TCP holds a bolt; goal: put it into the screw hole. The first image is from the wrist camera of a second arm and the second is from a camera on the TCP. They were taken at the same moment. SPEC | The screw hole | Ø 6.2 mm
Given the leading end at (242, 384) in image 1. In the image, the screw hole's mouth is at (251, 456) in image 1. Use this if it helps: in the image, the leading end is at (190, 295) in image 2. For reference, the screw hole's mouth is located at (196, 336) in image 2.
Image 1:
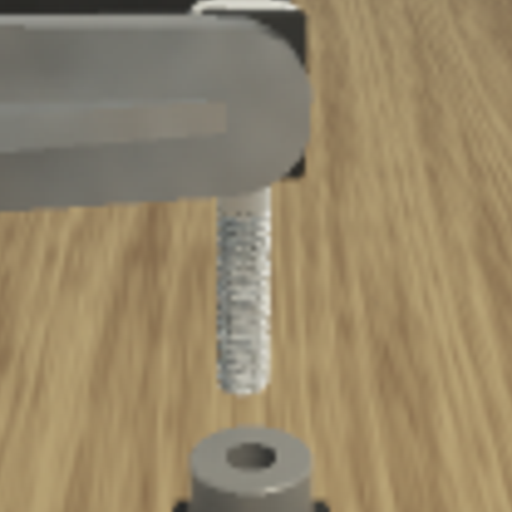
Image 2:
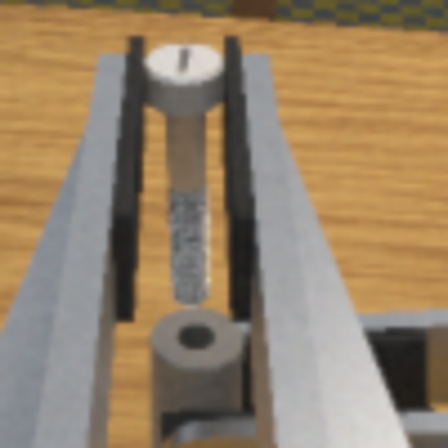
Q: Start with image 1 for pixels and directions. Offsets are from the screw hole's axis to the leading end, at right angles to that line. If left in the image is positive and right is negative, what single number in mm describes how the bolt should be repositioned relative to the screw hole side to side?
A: -1.0 mm
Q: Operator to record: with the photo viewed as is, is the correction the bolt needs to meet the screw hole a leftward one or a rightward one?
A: Rightward
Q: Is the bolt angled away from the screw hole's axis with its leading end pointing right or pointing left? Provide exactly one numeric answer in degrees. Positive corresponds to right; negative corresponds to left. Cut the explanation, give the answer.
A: -1
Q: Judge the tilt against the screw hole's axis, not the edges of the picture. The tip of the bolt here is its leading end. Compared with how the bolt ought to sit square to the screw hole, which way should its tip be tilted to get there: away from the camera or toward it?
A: Away from the camera
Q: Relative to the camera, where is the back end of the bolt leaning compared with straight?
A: Away from the camera
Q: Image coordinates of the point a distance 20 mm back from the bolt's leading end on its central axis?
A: (243, 218)
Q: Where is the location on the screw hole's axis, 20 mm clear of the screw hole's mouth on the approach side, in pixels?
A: (251, 304)
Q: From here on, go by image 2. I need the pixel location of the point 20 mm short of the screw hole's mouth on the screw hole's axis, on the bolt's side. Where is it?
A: (198, 237)
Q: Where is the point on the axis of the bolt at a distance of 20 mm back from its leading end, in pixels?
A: (187, 188)
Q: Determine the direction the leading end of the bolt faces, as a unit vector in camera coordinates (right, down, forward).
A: [0.03, 0.85, 0.52]
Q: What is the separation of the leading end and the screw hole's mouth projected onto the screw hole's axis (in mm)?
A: 9.4
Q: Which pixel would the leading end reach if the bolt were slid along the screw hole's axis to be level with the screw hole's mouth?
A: (190, 340)
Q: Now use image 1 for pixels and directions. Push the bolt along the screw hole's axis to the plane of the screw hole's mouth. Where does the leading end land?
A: (242, 452)
